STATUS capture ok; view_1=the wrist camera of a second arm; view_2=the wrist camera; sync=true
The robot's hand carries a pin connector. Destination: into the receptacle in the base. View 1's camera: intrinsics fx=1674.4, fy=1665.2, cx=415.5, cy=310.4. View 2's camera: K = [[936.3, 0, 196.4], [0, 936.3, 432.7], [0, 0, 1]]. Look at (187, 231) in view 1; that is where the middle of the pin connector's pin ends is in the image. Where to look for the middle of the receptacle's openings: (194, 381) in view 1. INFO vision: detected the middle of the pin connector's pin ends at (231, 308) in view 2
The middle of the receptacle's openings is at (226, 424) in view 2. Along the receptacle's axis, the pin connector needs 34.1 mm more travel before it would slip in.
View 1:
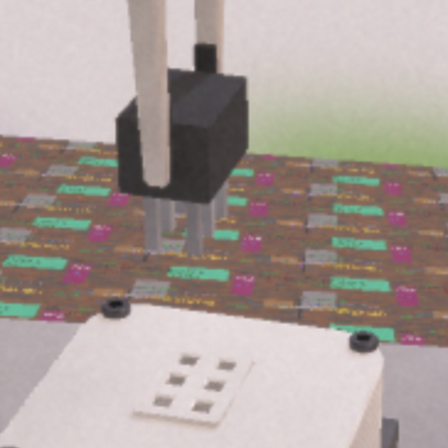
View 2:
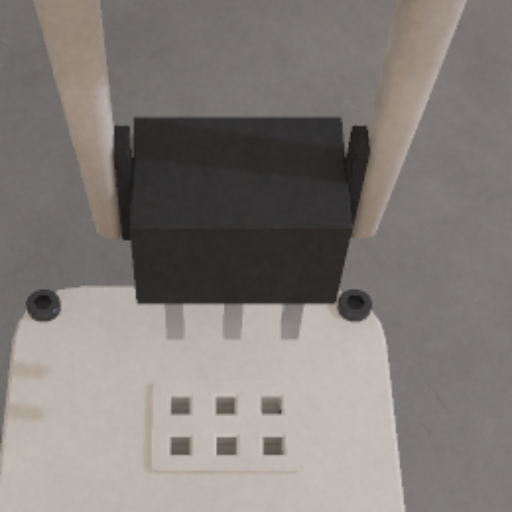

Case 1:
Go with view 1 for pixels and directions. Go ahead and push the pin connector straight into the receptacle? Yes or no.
Yes. It's lined up and straight, so guide it straight in.
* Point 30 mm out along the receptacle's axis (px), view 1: (190, 250)
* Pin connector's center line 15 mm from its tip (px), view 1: (185, 160)
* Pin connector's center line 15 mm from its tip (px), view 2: (235, 240)
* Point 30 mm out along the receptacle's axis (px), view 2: (231, 327)
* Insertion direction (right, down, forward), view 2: [0.00, 0.46, 0.89]
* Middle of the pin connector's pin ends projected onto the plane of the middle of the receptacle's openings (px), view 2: (225, 422)
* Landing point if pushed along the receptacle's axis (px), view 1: (192, 382)
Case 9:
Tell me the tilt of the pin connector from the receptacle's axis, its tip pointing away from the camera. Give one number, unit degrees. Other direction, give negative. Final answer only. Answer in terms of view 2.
0.0
